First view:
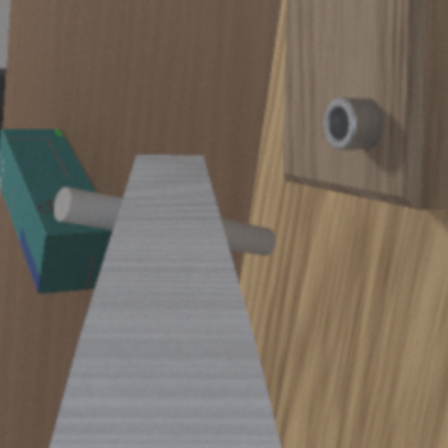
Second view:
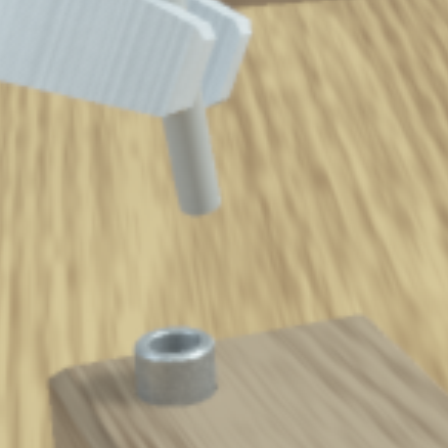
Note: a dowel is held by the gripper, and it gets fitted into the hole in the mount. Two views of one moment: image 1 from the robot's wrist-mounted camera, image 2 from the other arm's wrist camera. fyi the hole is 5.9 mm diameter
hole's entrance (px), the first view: [337, 123]
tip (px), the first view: [265, 241]
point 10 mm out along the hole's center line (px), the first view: [288, 123]
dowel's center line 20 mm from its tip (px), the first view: [176, 225]
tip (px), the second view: [199, 203]
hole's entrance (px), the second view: [173, 341]
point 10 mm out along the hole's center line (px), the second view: [168, 259]
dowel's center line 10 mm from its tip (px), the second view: [187, 135]
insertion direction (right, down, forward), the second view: [0.09, 0.91, 0.41]
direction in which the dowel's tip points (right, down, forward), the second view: [0.20, 0.75, 0.63]
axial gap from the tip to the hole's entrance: 7.5 mm
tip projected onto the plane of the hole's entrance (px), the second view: [203, 261]
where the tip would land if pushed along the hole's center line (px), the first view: [301, 239]

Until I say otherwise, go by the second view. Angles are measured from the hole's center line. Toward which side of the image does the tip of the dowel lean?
Right

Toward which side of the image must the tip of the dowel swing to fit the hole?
Left

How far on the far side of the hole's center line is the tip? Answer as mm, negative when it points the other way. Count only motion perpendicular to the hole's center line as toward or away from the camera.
23.9

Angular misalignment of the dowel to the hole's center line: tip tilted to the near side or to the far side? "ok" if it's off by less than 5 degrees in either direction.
far side

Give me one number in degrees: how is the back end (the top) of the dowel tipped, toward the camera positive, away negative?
+15.7°

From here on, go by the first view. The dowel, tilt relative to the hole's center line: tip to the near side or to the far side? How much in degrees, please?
11.8 degrees to the far side
